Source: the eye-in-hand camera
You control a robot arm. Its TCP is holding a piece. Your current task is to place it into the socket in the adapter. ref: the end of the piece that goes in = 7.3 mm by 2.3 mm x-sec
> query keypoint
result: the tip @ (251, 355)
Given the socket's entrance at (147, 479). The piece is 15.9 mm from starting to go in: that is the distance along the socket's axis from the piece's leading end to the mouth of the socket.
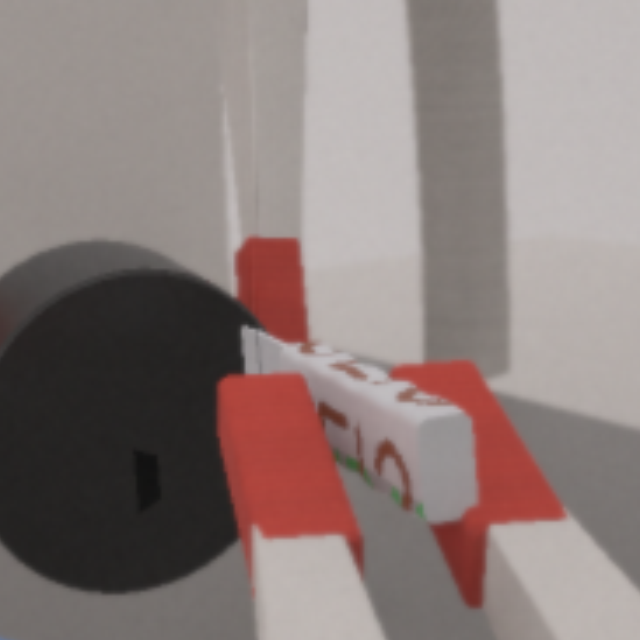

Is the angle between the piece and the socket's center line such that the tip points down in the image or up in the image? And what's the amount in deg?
6° down
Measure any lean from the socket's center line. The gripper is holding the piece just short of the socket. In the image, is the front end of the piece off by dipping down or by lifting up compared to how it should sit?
down
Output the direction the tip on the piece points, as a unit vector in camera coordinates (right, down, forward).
[-0.17, -0.13, 0.98]
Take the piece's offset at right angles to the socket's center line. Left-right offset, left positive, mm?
-6.0 mm
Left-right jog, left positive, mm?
6.0 mm
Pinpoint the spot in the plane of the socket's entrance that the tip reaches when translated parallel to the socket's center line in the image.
(198, 320)
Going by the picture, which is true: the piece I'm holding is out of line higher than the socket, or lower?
higher
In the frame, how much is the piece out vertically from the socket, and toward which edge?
19.1 mm, toward the top edge
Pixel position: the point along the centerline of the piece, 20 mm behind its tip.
(316, 392)
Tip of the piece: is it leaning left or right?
Right.
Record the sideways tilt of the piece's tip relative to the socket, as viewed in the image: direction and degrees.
Right, 6°
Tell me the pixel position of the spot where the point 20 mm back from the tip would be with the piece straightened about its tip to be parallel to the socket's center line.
(336, 412)
